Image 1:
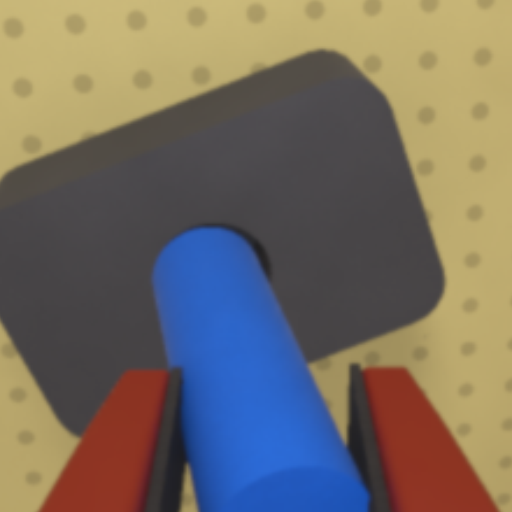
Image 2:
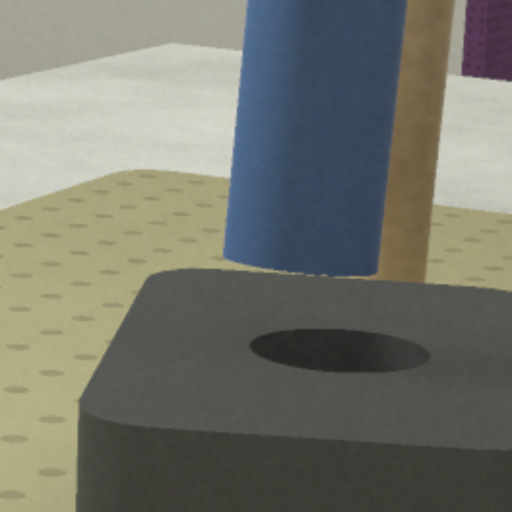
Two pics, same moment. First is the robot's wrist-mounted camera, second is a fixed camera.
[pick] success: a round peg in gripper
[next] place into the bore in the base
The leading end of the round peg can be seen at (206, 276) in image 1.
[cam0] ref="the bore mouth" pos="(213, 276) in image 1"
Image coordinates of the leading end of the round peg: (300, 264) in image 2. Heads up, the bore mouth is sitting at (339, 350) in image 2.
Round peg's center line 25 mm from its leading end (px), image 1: (230, 348)
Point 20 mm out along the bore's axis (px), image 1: (219, 327)
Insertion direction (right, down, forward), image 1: [-0.12, -0.37, 0.92]
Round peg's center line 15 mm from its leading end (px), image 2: (312, 142)
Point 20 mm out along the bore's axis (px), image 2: (349, 191)
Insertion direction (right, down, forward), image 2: [-0.07, 0.95, 0.30]
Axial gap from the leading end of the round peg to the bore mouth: 10.5 mm
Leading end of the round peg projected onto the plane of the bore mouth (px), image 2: (295, 346)
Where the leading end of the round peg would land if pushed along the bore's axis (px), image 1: (204, 252)
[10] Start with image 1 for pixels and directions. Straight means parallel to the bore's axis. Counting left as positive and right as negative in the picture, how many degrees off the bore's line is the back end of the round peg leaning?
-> -5.9°
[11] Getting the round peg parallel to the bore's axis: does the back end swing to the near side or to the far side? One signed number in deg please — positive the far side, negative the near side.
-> -1.0
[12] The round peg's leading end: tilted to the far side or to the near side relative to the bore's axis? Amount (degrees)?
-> Near side, 1.0 degrees
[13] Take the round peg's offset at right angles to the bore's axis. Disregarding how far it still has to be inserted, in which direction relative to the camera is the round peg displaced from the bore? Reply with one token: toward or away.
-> toward
